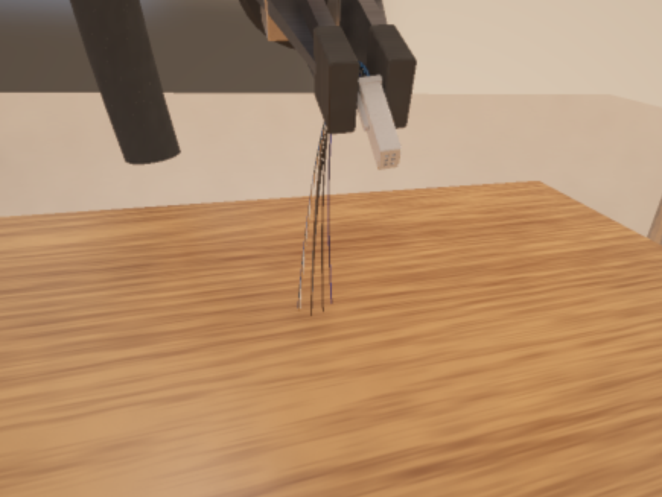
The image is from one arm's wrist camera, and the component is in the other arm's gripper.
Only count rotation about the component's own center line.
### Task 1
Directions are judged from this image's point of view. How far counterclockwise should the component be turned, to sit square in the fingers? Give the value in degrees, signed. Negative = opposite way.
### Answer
-5
